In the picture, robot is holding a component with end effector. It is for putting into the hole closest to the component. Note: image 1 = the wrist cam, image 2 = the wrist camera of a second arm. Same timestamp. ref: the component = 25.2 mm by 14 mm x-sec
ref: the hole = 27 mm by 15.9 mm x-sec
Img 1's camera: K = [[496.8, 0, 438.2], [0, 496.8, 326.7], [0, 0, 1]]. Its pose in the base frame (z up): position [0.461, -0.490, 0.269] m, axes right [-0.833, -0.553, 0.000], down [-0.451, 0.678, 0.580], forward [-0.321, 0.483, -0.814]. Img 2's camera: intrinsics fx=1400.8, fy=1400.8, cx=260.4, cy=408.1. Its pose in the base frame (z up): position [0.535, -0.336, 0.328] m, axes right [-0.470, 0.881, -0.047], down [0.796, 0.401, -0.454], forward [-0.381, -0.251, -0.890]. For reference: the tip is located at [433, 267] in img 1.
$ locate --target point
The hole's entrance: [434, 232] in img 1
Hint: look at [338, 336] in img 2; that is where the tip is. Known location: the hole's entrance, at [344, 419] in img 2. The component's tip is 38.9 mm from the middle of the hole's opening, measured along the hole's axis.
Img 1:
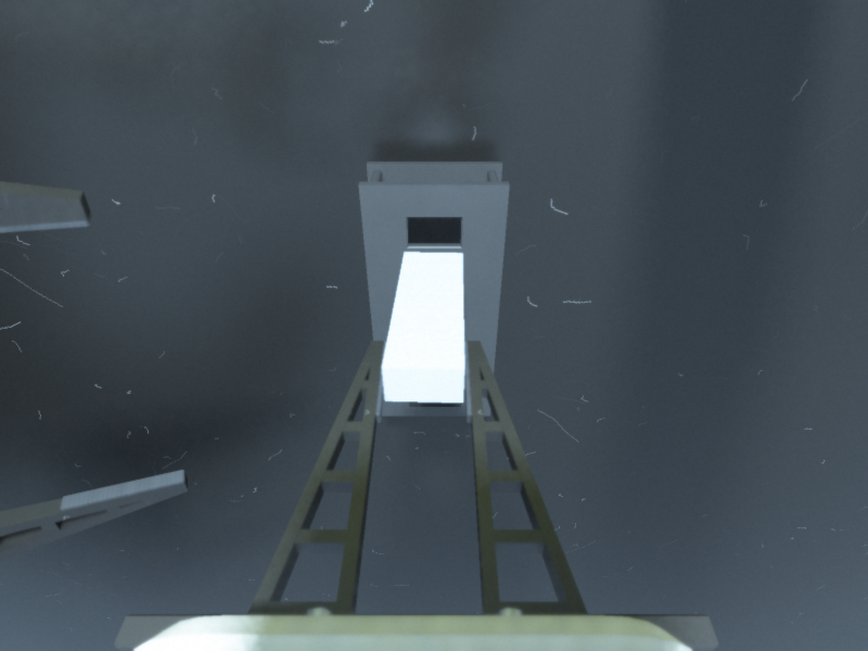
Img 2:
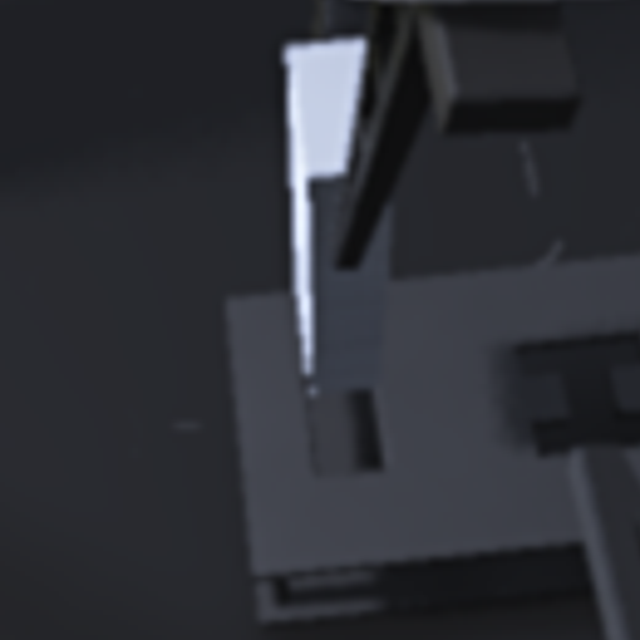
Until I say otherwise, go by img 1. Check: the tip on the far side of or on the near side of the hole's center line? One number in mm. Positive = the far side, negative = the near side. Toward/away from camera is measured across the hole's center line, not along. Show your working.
Img 1: tip at [433, 267], hole at [434, 232]
Img 2: tip at [338, 336], hole at [344, 419]
Let g be the gap along the axis, d the offset away from img 1's camera, and s the offset to the right in img 1
s ≈ -0.1 mm
In img 1 it looks 14.8 mm out along the axis: 0.42 g + 0.91 d = 14.8
In img 2 it looks -1.6 mm across the axis (right is positive): 0.99 d - 0.11 s = -1.6
Solving: g = 38.8 mm, d = -1.6 mm
=> -1.6
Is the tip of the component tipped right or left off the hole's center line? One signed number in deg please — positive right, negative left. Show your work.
Tip at [433, 267]
50 mm back along its center line: [427, 334]
If it were straight, that would be at [432, 334]
The difference has a component of 4.5 px left
At about 2.79 px/mm, that's 4.5 / 2.79 = 1.6 mm
Its tail end leans asin(1.6 / 50) = 2° that way, so its tip points right
=> 2
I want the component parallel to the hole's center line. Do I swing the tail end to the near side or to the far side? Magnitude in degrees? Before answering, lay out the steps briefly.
Tip at [433, 267]
50 mm back along its center line: [427, 334]
If it were straight, that would be at [432, 334]
The difference has a component of 0.1 px to the far side
At about 2.25 px/mm, that's 0.1 / 2.25 = 0.0 mm
Its tail end leans asin(0.0 / 50) = 0° that way
=> 0°
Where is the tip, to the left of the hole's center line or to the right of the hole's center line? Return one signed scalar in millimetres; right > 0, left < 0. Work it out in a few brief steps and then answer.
Tip at [433, 267], hole at [434, 232]
Gap along the axis ≈ 38.9 mm
Pushed straight in, it lands at [434, 229]
Its miss has a component of 0.3 px left
Scale that way ≈ 1.98 px/mm
Offset = 0.3 / 1.98 = 0.2 mm
=> -0.2
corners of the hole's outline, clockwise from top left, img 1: [407, 218], [461, 218], [460, 247], [408, 247]
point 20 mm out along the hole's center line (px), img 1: [434, 250]
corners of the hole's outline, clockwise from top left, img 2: [304, 372], [371, 364], [386, 468], [317, 475]
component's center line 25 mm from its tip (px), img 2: [338, 275]
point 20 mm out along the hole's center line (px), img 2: [345, 378]
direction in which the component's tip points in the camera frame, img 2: [0.04, 0.42, 0.90]
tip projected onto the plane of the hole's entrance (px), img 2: [337, 420]
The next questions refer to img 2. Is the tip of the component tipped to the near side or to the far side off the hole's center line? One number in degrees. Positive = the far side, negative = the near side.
2
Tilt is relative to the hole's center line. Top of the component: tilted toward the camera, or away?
Toward
